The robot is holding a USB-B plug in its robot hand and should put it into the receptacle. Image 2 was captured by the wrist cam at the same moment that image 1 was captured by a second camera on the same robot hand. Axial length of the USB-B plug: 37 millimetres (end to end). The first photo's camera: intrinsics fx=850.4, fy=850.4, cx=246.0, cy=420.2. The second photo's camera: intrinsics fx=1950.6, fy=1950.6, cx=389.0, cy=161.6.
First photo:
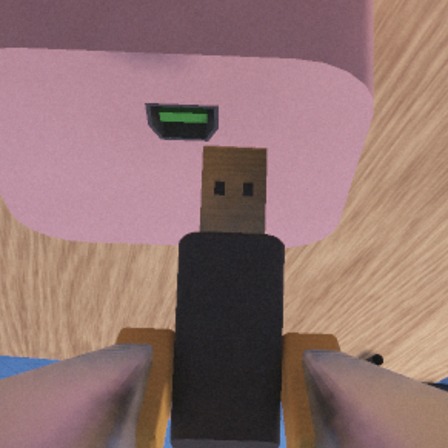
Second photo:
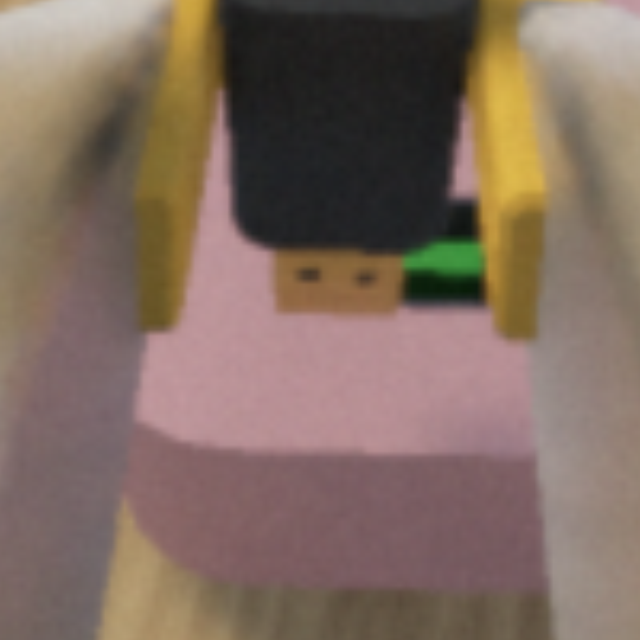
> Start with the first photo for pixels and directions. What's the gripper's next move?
Swing the USB-B plug's rear end 2.1 degrees towards the camera, pivoting on its leading end. Shift the USB-B plug 7.0 mm left and 5.4 mm away from the camera. Then push it straight in.
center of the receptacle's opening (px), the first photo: (183, 122)
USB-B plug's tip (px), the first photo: (234, 159)
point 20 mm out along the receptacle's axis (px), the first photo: (177, 261)
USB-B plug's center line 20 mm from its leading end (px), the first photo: (229, 309)
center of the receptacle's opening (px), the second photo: (439, 251)
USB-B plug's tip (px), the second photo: (337, 266)
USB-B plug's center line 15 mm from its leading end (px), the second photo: (341, 150)
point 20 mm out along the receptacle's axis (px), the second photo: (458, 110)
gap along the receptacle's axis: 7.9 mm
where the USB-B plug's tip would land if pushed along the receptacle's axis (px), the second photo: (336, 315)
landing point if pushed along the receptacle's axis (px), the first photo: (236, 103)
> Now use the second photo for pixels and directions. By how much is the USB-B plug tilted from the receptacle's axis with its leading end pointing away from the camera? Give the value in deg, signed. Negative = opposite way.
-2.1
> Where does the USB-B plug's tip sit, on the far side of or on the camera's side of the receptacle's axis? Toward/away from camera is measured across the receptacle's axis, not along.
camera's side
